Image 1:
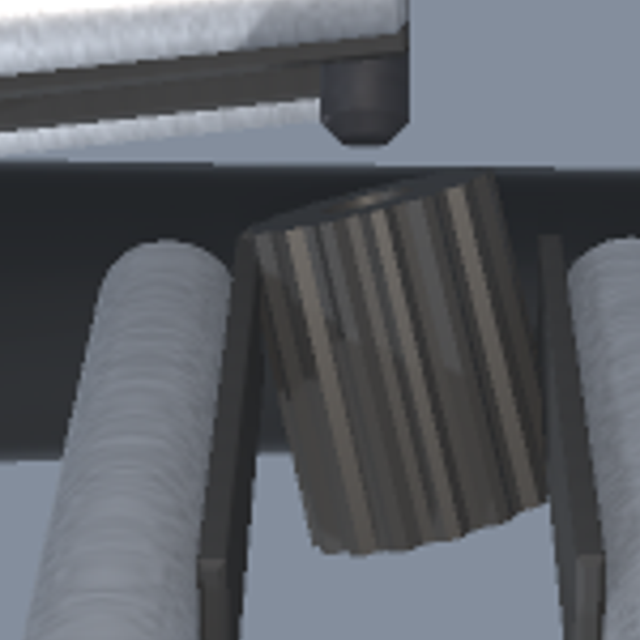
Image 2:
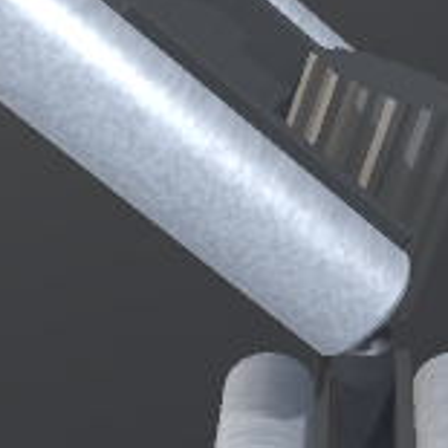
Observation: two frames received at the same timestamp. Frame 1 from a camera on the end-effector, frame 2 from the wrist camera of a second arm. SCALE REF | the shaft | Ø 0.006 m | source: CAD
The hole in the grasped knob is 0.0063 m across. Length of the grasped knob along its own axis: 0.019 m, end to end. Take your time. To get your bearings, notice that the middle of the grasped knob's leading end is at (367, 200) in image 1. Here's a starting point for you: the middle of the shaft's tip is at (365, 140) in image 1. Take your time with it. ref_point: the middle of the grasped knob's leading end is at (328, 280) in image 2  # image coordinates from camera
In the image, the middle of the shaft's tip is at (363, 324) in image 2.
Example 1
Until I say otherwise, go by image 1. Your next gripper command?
Tilt the grasped knob's tail end 14 deg left and 20 deg toward the camera, pivoting on its leading end. Move the grasped knob 3 mm away from the camera. Then slide it straight on.
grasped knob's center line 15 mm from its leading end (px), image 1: (423, 438)
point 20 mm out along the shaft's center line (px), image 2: (362, 131)
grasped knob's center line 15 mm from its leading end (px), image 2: (383, 127)
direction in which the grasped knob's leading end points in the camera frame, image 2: [-0.33, 0.93, 0.15]
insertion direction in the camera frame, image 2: [0.00, 0.92, 0.40]
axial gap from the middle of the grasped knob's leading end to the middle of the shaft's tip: 5 mm
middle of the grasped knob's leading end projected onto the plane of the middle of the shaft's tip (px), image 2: (328, 323)
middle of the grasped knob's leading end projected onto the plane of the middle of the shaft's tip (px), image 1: (367, 127)
